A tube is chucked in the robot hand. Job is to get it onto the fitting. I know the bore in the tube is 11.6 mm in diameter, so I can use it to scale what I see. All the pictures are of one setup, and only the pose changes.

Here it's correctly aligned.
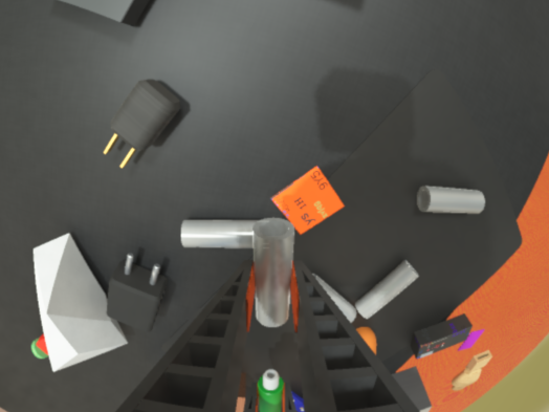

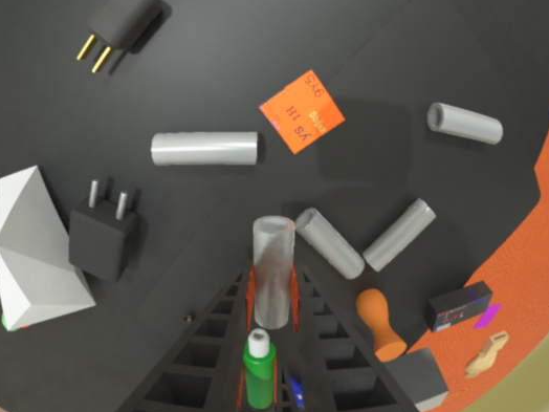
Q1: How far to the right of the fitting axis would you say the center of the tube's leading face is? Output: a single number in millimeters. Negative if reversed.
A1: 6.5

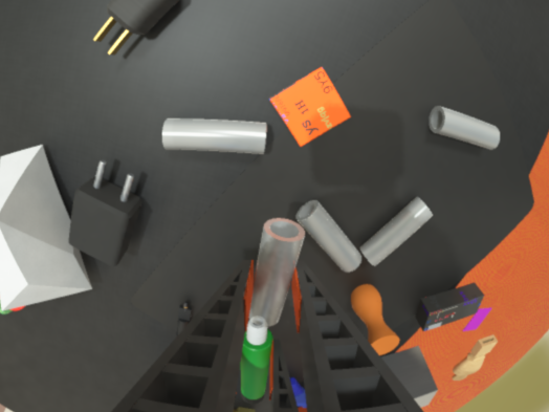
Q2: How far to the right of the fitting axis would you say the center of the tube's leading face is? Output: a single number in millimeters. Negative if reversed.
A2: 2.8

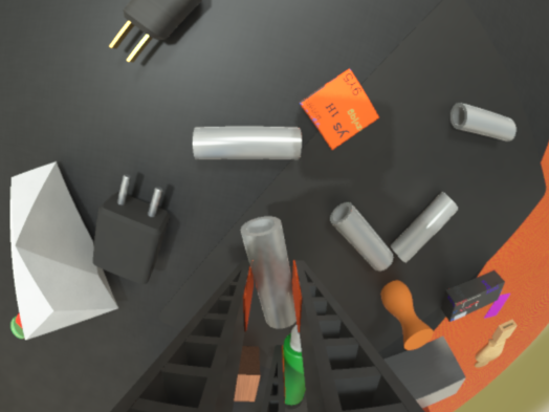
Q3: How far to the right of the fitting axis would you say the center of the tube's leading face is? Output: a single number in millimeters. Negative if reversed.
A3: -11.0

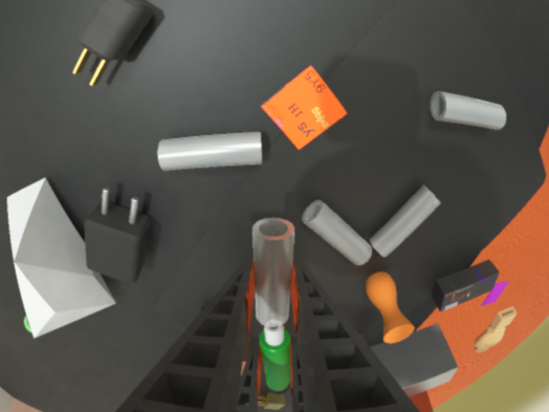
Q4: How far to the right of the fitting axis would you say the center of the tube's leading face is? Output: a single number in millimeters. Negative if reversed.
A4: -0.3

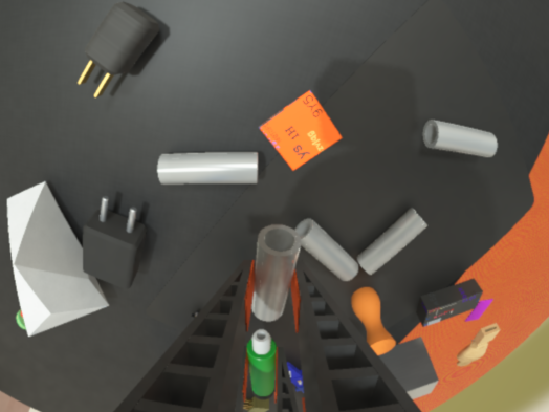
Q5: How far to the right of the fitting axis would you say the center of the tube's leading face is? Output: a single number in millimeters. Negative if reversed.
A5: 3.9

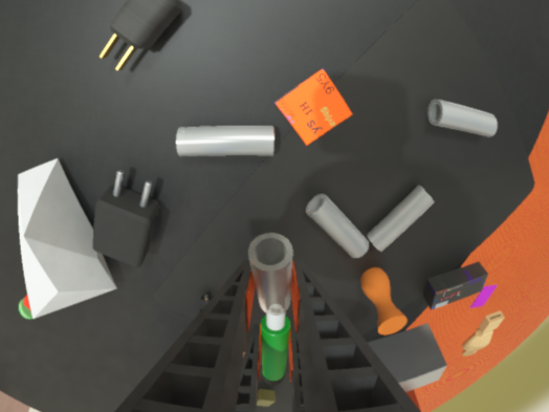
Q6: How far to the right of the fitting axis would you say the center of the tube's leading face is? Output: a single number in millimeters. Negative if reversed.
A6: -0.8

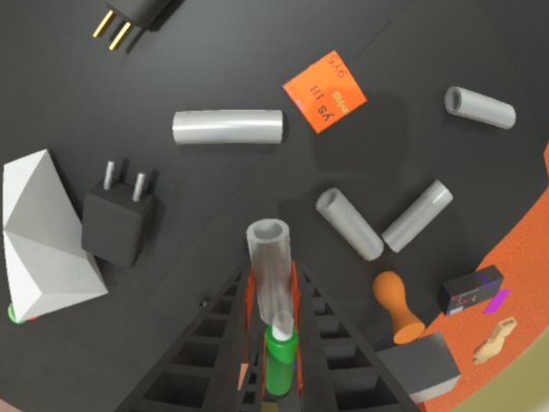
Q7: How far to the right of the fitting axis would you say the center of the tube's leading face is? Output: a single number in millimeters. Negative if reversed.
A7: -3.5
